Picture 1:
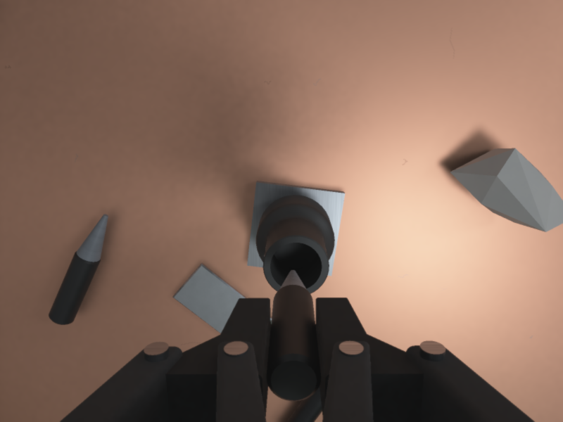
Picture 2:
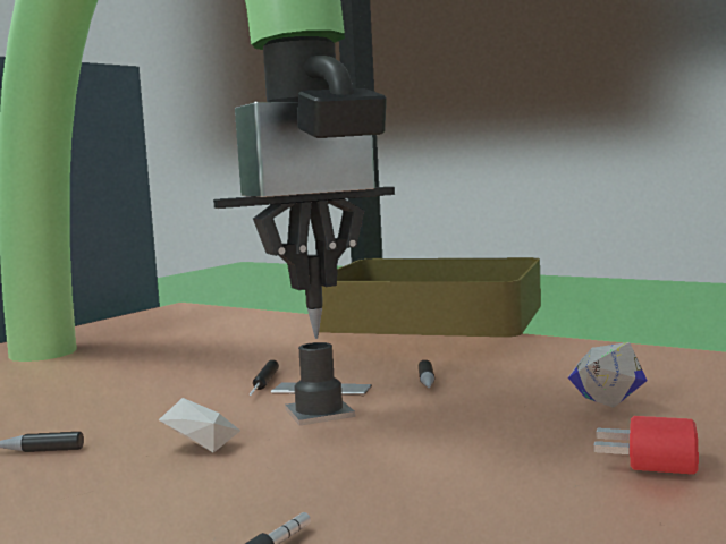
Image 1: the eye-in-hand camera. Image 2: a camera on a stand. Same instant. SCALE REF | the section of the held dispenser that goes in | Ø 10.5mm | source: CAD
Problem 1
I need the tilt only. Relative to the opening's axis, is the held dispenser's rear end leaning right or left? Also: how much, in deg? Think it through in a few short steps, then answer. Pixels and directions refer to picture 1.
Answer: Tip at [292, 272]
50 mm back along its center line: [293, 359]
If it were straight, that would be at [293, 359]
The difference has a component of 0.3 px left
At about 4.44 px/mm, that's 0.3 / 4.44 = 0.1 mm
Its rear end leans asin(0.1 / 50) = 0° that way
Final answer: 0°

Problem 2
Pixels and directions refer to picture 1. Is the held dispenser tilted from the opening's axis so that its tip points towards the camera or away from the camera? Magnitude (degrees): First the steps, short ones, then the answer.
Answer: Tip at [292, 272]
50 mm back along its center line: [293, 359]
If it were straight, that would be at [293, 359]
The difference has a component of 0.2 px towards the camera
At about 3.91 px/mm, that's 0.2 / 3.91 = 0.1 mm
Its rear end leans asin(0.1 / 50) = 0° that way
Final answer: 0°

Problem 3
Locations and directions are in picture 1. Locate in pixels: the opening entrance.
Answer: [296, 267]

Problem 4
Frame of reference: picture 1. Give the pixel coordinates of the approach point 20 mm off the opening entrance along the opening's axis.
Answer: [296, 291]

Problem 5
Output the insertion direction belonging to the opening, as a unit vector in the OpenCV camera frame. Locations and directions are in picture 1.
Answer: [0.02, -0.25, 0.97]

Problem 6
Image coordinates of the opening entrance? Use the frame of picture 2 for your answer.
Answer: [315, 345]

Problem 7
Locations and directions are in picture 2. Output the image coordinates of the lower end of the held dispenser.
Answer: [316, 338]

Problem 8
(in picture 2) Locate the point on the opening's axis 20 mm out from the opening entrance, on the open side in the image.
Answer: [313, 317]

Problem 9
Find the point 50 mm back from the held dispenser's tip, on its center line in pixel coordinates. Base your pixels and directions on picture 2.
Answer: [312, 266]

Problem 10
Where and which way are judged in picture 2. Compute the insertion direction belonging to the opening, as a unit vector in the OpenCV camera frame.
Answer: [0.05, 0.99, 0.13]

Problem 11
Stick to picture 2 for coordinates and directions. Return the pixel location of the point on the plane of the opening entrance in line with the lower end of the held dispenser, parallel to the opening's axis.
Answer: [316, 345]

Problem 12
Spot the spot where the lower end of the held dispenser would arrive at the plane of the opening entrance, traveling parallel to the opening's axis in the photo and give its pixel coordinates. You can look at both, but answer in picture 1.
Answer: [292, 267]

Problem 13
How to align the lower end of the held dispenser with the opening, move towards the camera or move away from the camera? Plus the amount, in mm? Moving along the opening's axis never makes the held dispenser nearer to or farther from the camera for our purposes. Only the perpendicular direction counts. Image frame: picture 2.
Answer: towards, 0.5 mm
